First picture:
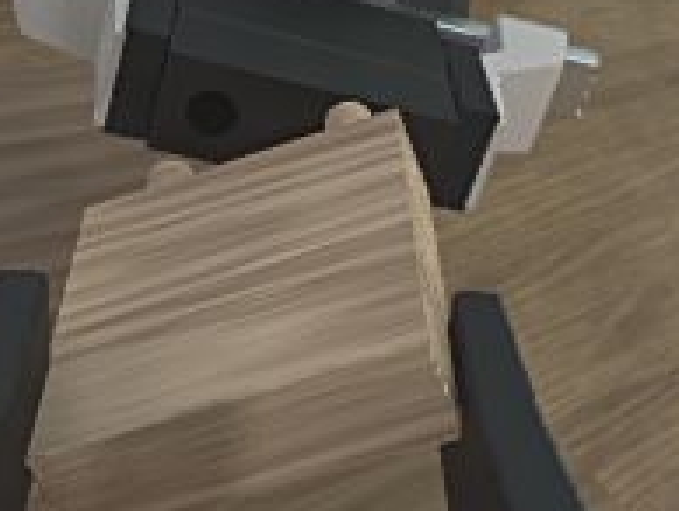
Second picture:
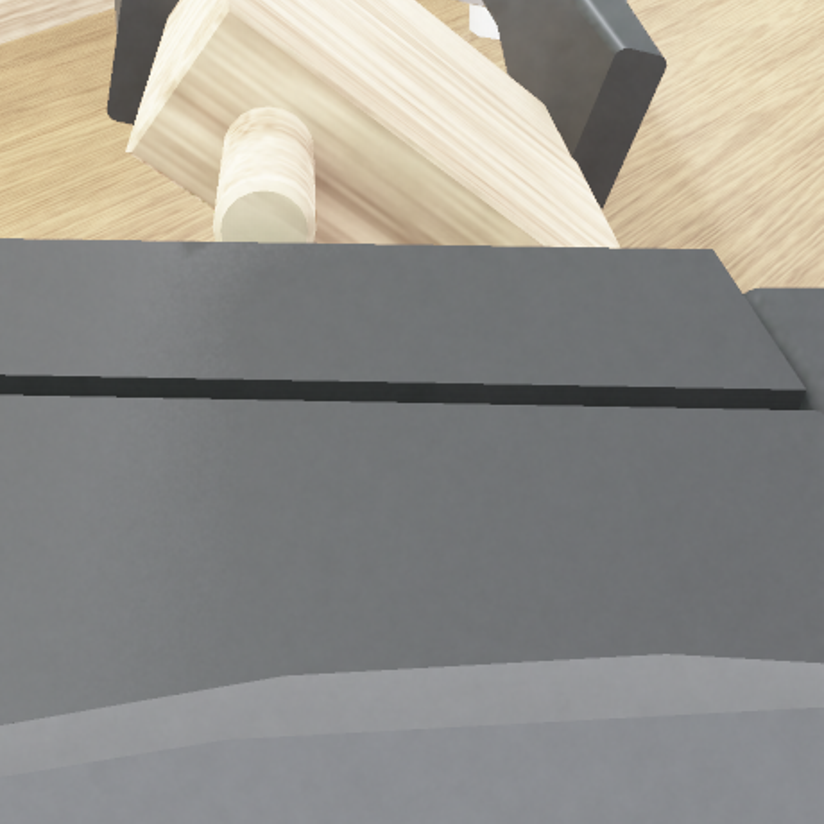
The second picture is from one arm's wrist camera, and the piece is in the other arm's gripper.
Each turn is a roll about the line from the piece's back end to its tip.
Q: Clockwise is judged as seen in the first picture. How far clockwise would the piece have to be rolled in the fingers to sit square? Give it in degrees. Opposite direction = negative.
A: 24

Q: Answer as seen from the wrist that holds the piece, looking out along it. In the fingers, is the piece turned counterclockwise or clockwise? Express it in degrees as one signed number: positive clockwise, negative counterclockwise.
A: -24
